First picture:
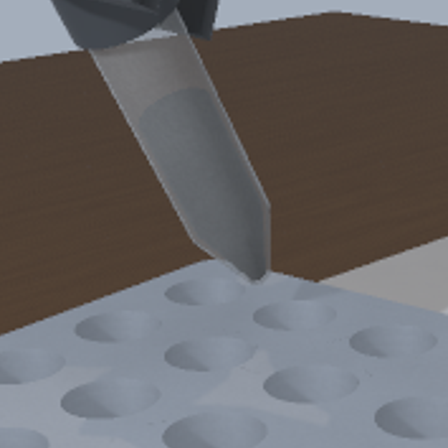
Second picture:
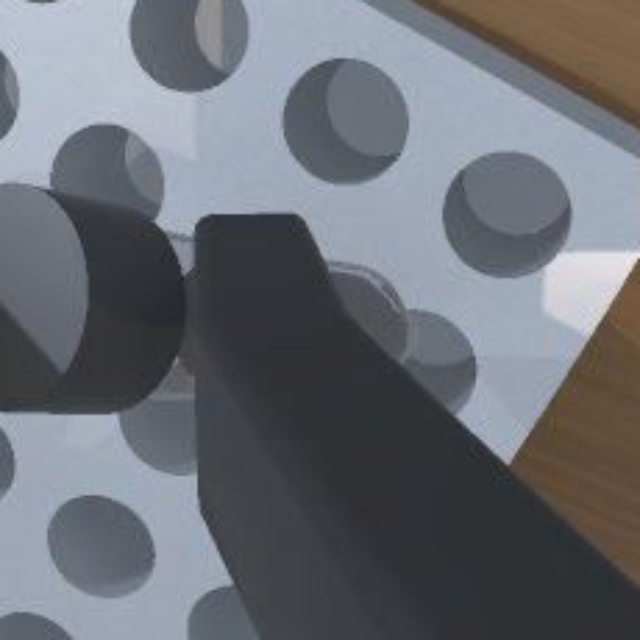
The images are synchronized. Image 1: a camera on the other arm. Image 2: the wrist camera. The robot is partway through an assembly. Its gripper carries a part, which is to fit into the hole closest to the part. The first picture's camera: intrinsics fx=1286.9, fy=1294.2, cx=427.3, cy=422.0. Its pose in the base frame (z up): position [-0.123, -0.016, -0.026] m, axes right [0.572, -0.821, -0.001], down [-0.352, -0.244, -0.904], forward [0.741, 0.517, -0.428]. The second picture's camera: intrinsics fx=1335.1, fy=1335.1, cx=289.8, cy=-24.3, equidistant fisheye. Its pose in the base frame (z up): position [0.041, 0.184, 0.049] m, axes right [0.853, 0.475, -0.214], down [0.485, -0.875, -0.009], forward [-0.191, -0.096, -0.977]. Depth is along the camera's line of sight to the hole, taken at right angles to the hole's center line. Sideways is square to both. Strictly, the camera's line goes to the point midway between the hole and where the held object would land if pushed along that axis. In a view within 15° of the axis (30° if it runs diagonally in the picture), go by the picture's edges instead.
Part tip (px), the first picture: (259,278)
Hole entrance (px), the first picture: (294,315)
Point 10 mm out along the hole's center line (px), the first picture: (292,263)
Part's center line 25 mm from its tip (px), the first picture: (203,168)
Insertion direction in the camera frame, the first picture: [0.00, 0.90, 0.43]
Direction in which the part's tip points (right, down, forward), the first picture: [0.29, 0.67, 0.68]
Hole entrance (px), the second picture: (413,370)
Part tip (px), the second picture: (404,336)
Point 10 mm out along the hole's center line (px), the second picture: (403,393)
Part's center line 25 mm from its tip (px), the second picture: (289,327)
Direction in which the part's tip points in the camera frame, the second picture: [0.54, 0.26, 0.80]
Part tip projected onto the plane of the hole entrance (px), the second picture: (412,321)
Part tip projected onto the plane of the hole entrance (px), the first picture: (261,314)
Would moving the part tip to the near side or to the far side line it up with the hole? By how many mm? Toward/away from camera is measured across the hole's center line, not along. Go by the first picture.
1.1 mm to the near side
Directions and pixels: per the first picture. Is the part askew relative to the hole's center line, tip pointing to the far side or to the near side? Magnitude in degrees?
18° to the far side
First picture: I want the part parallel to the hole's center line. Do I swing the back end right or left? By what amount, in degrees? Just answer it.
19° right
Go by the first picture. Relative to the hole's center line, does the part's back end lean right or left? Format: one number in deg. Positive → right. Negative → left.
-19
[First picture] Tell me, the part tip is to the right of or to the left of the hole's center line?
Left
